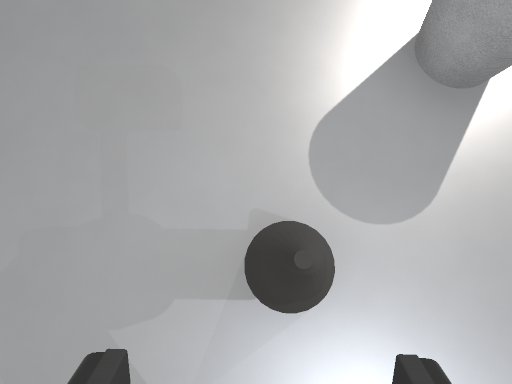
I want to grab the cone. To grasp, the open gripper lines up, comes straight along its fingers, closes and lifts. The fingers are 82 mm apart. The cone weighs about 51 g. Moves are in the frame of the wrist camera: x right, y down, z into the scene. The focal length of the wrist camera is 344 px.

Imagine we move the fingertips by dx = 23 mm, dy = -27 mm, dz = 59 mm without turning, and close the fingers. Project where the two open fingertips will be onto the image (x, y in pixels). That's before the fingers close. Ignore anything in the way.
(221, 248) and (391, 252)

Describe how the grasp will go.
It's held firmly, and lifts cleanly.
